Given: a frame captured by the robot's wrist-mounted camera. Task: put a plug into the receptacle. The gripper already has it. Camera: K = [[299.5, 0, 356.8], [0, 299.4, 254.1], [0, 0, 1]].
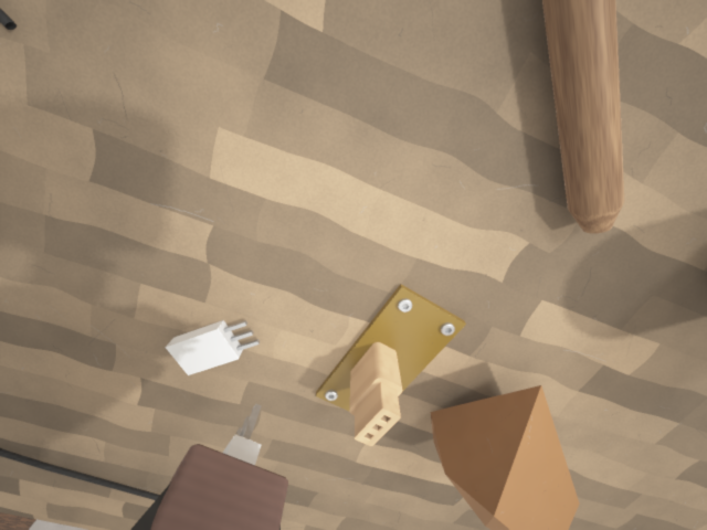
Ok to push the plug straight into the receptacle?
Not yet. Shift the plug 0.0372 m to the right and 0.0212 m further from the camera. Then guide it straight in.
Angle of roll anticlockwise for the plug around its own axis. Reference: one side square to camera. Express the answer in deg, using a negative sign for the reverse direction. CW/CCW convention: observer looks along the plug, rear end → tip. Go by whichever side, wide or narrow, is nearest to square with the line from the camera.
-10
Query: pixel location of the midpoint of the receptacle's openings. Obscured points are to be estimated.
[377, 428]
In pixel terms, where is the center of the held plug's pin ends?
[248, 418]
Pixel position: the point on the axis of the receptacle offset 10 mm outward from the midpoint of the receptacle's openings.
[378, 458]
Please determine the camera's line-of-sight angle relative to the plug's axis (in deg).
54
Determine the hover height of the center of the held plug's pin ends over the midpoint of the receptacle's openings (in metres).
0.0166
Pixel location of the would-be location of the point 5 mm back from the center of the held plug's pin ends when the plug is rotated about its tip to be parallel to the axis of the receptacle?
[241, 437]
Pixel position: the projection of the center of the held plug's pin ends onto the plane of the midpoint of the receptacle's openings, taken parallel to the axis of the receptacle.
[267, 369]
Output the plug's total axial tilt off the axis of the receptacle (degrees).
0
